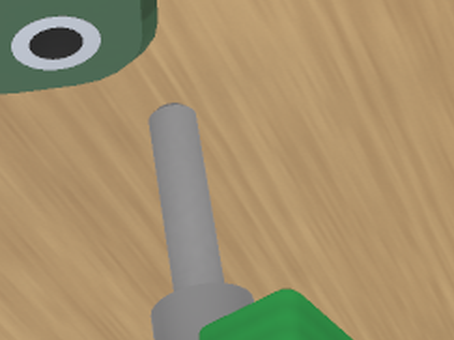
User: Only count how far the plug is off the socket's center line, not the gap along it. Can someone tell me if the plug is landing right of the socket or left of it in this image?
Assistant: It's landing right of it.

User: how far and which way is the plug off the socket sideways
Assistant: 8.8 mm right

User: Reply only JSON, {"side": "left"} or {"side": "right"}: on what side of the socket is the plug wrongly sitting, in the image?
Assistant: {"side": "right"}

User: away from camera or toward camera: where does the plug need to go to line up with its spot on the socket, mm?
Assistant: toward camera, 3.9 mm

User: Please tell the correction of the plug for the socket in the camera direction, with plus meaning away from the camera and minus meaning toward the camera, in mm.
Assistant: -3.9 mm
